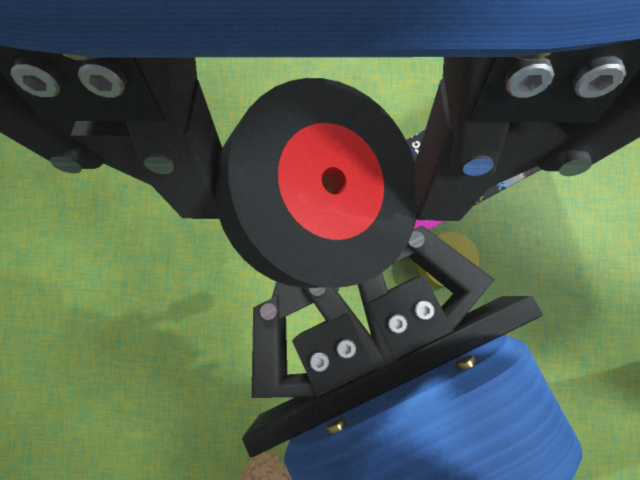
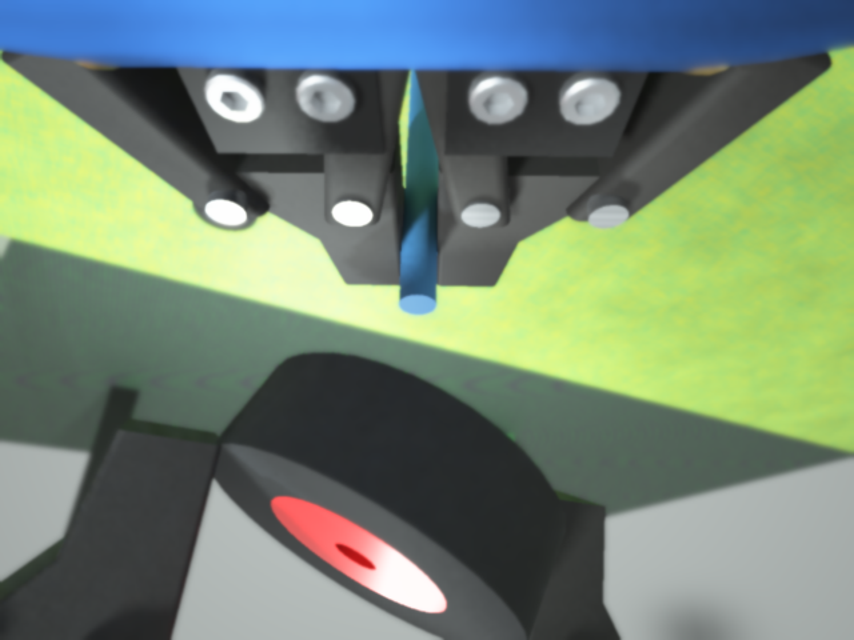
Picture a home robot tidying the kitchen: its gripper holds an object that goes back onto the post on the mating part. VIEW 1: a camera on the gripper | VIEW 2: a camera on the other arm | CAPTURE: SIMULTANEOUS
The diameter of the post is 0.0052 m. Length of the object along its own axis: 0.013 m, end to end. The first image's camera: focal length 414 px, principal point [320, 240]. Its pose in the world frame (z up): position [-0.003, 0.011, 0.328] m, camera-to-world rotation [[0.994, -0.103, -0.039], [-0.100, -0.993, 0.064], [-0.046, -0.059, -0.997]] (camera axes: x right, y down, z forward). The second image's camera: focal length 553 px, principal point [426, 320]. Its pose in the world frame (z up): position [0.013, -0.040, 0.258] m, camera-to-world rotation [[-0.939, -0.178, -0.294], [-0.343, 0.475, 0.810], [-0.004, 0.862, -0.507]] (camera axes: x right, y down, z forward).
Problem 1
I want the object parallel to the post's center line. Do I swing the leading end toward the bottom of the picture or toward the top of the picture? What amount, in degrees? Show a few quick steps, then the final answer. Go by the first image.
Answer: Leading end at [306, 194]
10 mm back along its center line: [326, 184]
If it were straight, that would be at [303, 186]
The difference has a component of 2.5 px toward the top of the picture
At about 4.97 px/mm, that's 2.5 / 4.97 = 0.5 mm
Its rear end leans asin(0.5 / 10) = 3° that way, so its leading end points toward the bottom of the picture
So: Up, 3°

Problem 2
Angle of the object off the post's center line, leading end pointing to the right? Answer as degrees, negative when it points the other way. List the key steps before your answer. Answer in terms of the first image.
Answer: Leading end at [306, 194]
10 mm back along its center line: [326, 184]
If it were straight, that would be at [303, 186]
The difference has a component of 23.0 px to the right
At about 5.02 px/mm, that's 23.0 / 5.02 = 4.6 mm
Its rear end leans asin(4.6 / 10) = 27° that way, so its leading end points to the left
So: -27

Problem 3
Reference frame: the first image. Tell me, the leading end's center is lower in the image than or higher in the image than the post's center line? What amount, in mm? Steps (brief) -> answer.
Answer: Leading end at [306, 194], post at [319, 228]
Gap along the axis ≈ 19.5 mm
Pushed straight on, it lands at [311, 207]
Its miss has a component of 21.2 px toward the top of the picture
Scale that way ≈ 3.71 px/mm
Offset = 21.2 / 3.71 = 5.7 mm
So: Higher, 5.7 mm

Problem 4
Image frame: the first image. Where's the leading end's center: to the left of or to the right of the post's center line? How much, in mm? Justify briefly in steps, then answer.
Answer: Leading end at [306, 194], post at [319, 228]
Gap along the axis ≈ 19.5 mm
Pushed straight on, it lands at [311, 207]
Its miss has a component of 8.1 px to the left
Scale that way ≈ 3.73 px/mm
Offset = 8.1 / 3.73 = 2.2 mm
So: Left, 2.2 mm
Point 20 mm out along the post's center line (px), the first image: [316, 220]
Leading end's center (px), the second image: [410, 460]
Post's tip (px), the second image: [417, 305]
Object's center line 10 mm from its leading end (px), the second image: [370, 530]
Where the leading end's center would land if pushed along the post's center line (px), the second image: [414, 327]
